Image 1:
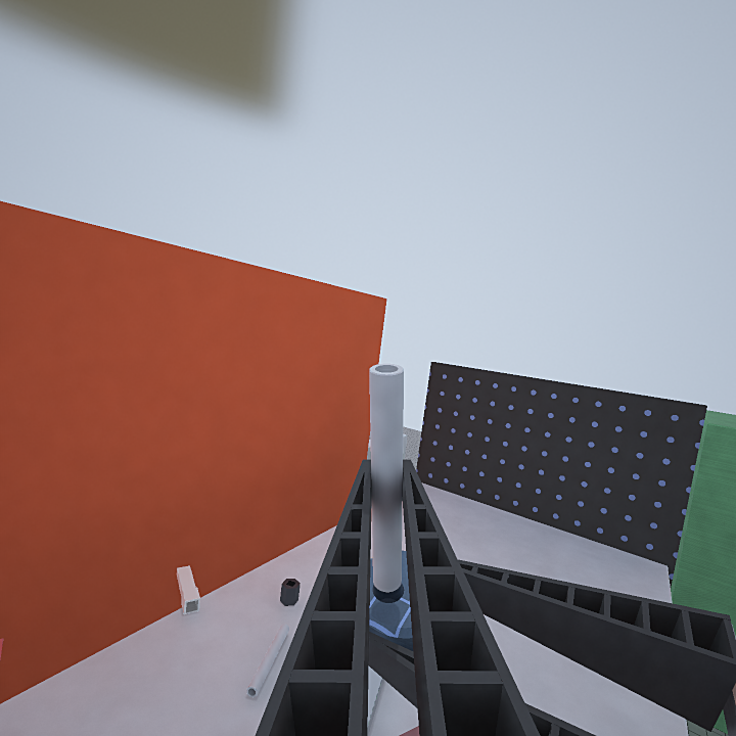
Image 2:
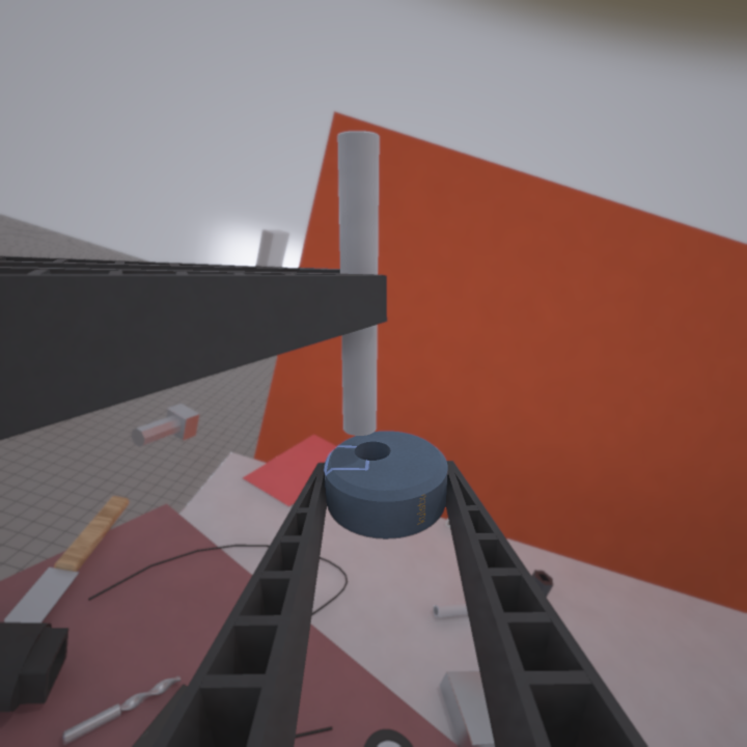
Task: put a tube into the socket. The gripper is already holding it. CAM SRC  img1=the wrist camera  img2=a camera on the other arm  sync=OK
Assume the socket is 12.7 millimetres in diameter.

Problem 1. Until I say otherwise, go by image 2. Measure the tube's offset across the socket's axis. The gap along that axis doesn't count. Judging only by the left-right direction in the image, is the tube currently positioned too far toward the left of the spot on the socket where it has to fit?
Yes

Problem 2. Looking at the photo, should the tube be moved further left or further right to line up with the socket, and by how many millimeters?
Further right, 4.1 mm

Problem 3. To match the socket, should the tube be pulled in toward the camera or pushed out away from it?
Pushed out

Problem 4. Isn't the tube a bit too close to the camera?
Yes
